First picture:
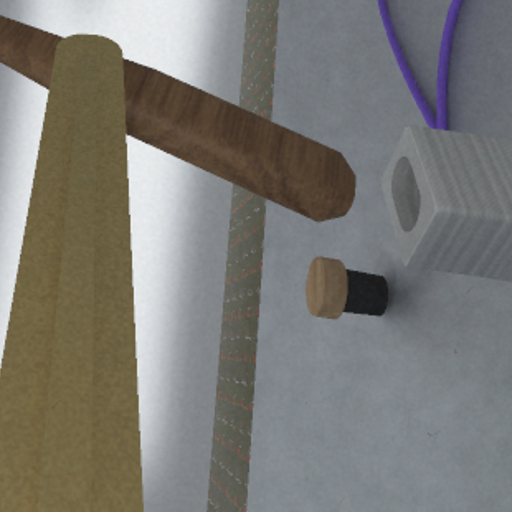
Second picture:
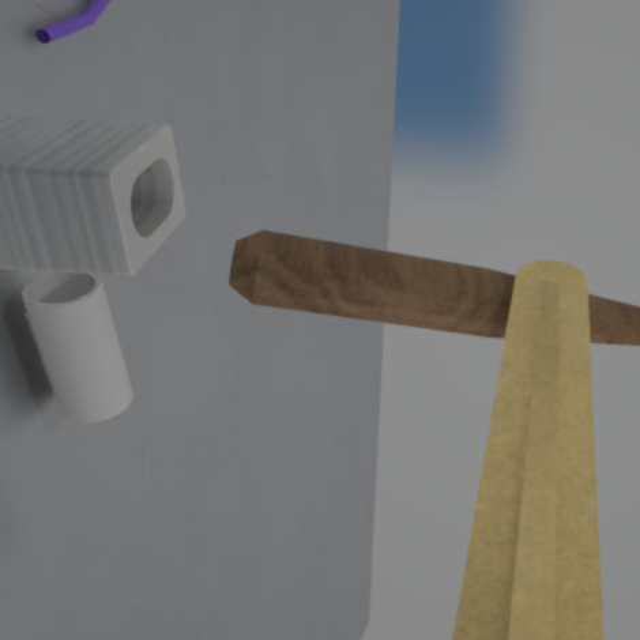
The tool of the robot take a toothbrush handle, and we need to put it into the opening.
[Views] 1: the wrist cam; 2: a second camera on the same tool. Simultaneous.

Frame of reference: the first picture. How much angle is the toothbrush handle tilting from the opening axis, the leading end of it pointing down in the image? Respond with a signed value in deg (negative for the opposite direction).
17
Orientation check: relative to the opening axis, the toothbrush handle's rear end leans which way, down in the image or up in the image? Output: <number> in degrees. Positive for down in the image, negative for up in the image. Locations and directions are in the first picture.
-17
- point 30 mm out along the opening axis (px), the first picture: [260, 172]
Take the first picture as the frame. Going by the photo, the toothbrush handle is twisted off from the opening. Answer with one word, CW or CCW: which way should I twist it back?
CCW
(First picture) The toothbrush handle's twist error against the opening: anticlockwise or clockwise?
The twist error is clockwise.
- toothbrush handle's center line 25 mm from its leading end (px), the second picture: [384, 286]
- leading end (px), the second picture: [232, 262]
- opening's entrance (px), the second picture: [153, 197]
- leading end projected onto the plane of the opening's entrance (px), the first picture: [428, 206]
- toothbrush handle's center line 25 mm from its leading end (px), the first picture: [228, 141]
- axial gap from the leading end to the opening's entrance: 15.2 mm
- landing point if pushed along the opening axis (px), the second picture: [137, 257]
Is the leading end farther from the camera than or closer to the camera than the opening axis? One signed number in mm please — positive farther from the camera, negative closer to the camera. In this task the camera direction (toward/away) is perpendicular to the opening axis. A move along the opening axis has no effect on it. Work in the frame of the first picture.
-11.6
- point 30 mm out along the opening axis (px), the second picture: [332, 207]
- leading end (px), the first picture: [347, 195]
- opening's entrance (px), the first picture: [405, 193]
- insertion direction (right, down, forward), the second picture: [-1.00, -0.05, -0.05]
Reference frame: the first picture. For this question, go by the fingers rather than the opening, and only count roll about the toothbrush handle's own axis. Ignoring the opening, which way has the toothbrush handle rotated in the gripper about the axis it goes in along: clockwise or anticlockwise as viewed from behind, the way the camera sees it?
clockwise
